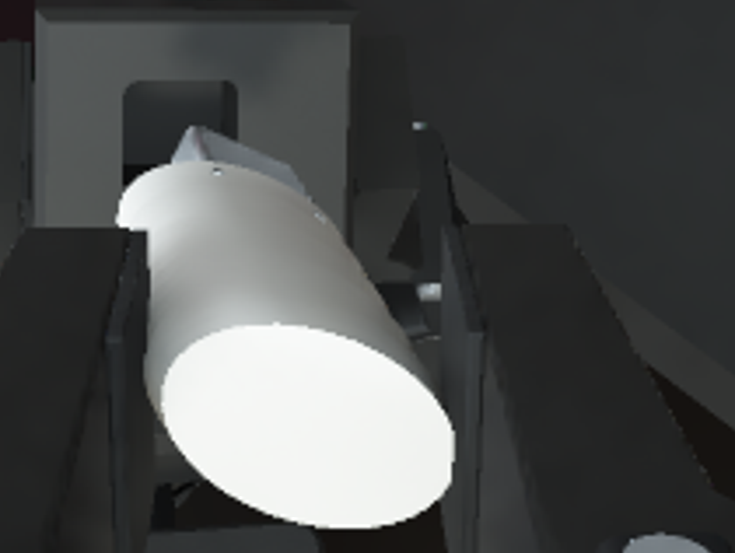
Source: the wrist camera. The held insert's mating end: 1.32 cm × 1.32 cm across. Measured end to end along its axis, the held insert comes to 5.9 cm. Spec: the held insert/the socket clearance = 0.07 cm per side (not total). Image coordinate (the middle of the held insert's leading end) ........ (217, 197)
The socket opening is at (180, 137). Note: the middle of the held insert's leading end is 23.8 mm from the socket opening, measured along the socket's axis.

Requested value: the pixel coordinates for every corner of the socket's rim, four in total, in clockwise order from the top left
(123, 81), (238, 80), (236, 191), (122, 194)
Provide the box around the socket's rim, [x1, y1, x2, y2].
[122, 80, 238, 194]
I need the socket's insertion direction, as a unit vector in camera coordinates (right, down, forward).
[-0.22, -0.11, 0.97]
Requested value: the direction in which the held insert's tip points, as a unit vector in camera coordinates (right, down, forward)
[-0.22, -0.15, 0.96]
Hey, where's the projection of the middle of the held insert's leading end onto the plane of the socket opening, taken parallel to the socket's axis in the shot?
(194, 151)
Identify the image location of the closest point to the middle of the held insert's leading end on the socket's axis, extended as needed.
(201, 180)
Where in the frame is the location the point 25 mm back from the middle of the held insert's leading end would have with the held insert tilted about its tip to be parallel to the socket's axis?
(249, 261)
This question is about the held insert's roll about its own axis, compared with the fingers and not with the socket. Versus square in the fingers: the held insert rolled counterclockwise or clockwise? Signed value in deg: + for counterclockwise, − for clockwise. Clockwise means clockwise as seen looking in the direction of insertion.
-27
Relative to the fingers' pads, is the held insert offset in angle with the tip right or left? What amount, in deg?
10° left
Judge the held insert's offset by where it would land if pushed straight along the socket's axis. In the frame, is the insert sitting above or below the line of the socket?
Below
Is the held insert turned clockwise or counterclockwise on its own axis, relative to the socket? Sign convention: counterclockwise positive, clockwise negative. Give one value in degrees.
-25
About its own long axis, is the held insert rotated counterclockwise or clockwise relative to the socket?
clockwise
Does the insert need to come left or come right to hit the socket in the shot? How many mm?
Left, 2 mm
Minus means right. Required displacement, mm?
2 mm
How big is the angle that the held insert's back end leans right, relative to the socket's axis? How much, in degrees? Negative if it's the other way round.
0
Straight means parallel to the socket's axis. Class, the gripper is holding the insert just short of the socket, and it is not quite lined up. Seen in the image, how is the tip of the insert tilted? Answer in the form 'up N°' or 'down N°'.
up 2°
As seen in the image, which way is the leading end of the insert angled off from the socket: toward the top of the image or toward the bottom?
top
